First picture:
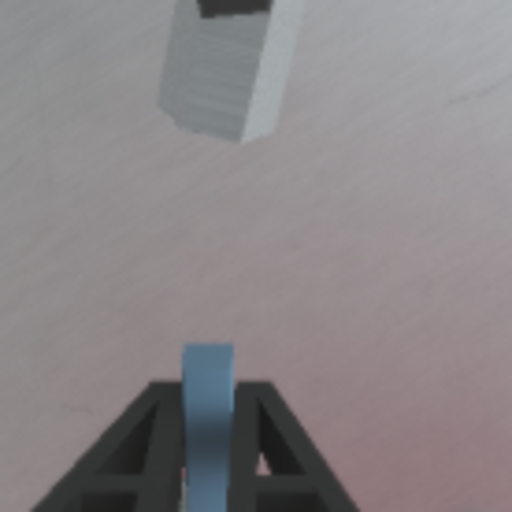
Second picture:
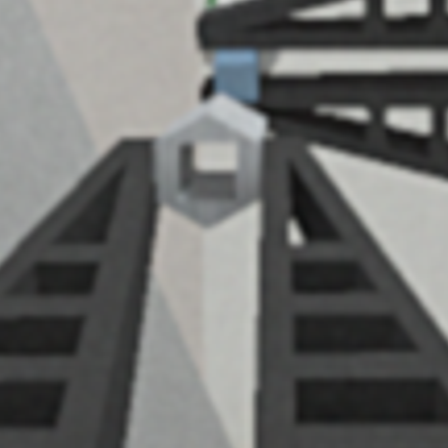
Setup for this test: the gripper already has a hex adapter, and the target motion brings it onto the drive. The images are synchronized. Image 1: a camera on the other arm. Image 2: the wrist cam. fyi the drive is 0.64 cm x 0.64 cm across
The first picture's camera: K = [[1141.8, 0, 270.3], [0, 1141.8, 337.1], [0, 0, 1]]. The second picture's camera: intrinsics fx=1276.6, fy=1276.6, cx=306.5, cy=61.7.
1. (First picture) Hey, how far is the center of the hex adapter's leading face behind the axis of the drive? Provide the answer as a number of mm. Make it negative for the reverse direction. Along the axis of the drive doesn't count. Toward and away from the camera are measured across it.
0.6
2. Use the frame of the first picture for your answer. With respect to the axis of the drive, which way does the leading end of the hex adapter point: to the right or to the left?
left
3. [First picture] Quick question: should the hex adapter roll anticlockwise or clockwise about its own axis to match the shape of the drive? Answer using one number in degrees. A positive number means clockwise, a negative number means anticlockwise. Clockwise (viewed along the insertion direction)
-2
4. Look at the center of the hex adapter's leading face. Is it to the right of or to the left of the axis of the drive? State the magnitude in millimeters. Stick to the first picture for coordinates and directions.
1.7 mm right
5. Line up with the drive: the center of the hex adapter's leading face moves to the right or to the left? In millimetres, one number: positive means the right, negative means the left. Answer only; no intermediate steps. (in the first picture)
-1.7
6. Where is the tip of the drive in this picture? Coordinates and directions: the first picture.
(207, 355)
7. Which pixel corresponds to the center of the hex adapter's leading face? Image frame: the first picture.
(214, 120)
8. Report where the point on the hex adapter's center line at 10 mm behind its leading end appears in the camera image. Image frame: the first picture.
(233, 34)
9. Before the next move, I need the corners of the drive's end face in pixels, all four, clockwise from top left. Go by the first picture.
(184, 342), (233, 342), (232, 368), (180, 368)
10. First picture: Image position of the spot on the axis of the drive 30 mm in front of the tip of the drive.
(200, 126)
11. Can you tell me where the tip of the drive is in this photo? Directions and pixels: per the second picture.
(235, 83)
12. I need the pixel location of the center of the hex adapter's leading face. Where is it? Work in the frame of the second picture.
(220, 144)
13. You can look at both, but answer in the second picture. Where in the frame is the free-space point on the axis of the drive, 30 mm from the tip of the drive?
(226, 154)
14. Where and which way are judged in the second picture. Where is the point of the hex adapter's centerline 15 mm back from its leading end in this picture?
(212, 161)
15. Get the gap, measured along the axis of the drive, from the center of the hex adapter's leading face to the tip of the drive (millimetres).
30.5
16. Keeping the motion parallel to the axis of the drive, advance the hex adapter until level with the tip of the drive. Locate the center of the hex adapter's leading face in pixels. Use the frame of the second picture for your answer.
(230, 73)
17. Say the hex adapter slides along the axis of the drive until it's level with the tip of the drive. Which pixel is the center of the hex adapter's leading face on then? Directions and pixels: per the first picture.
(220, 352)
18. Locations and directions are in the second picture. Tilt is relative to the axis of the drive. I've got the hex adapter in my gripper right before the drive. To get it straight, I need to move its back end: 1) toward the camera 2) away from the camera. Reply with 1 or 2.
2
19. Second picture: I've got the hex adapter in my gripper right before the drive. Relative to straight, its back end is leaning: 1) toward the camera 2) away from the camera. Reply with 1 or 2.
1
